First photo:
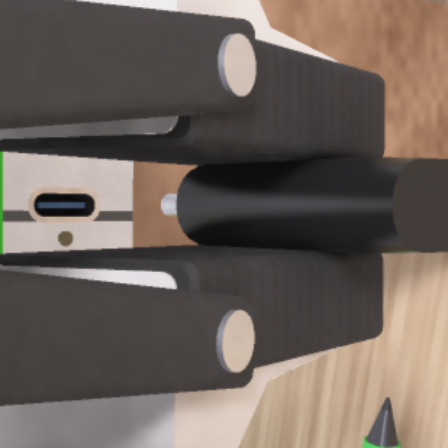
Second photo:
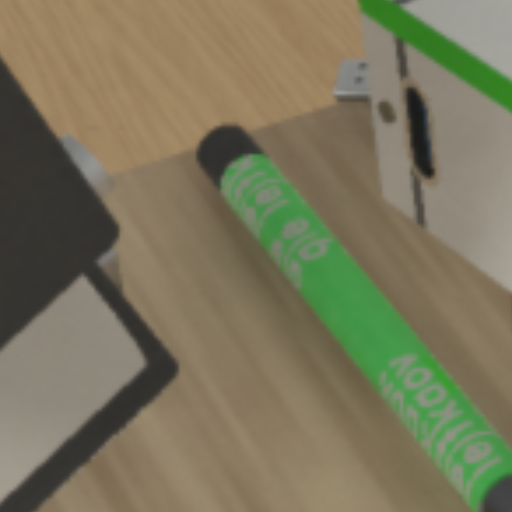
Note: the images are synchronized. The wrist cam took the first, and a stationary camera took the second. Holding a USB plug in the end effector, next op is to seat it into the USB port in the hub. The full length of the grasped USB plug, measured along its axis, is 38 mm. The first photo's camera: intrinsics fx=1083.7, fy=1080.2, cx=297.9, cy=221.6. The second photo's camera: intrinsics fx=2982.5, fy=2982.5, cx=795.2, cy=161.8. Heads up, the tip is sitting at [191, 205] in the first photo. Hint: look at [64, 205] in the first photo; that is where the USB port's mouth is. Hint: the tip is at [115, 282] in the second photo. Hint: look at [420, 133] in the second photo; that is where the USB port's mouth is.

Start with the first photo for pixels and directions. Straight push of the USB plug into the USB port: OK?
Yes. It's lined up and straight, so slide it straight in.

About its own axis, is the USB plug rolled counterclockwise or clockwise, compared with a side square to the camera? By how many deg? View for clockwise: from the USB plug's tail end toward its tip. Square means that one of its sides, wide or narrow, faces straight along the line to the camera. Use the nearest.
0°

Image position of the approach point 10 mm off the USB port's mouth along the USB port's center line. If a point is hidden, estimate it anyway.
[104, 205]

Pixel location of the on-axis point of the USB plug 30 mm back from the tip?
[384, 205]

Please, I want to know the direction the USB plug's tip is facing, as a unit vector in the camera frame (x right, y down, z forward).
[-0.64, -0.01, 0.77]

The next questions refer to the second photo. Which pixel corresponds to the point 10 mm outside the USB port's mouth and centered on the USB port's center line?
[318, 183]

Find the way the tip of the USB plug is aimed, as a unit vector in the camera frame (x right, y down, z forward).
[0.74, -0.39, 0.54]

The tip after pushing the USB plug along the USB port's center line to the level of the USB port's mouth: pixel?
[420, 133]

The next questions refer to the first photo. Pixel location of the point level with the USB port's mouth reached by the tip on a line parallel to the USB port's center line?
[64, 205]
